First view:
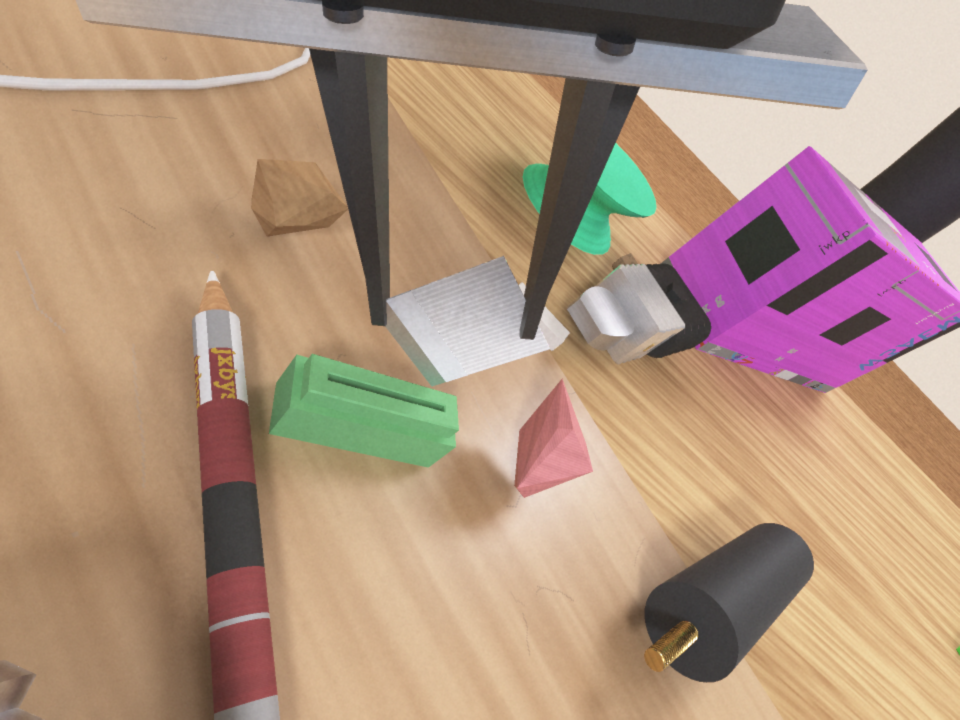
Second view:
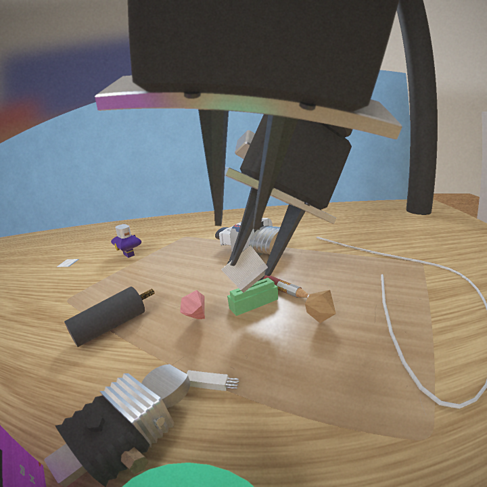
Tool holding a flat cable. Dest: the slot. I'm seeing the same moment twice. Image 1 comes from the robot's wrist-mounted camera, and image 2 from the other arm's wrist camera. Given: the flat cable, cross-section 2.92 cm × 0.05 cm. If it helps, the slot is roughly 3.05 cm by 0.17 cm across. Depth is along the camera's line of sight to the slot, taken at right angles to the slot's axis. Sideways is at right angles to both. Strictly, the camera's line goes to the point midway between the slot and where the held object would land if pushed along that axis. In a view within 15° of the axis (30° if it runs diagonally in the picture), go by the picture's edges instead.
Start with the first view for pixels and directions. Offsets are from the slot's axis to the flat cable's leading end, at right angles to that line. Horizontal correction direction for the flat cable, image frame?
right
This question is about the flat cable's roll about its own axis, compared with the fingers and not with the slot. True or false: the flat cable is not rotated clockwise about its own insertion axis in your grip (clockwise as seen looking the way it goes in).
True
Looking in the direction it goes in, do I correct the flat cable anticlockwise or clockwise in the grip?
clockwise
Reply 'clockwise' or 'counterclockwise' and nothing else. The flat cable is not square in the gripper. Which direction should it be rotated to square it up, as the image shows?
clockwise
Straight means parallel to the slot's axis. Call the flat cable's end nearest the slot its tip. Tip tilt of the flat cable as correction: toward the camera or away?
As correction, the tip should be tilted 19° away from the camera.
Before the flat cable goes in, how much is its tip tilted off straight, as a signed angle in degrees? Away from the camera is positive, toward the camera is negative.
-19°
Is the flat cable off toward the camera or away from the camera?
away from the camera
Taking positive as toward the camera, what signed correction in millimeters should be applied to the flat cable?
+5.8 mm
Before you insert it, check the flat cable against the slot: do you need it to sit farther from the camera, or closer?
Closer
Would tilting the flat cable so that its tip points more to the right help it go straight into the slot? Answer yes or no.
yes
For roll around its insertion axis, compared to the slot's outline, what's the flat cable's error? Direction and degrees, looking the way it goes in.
Clockwise 9°
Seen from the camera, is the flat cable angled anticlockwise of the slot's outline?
No
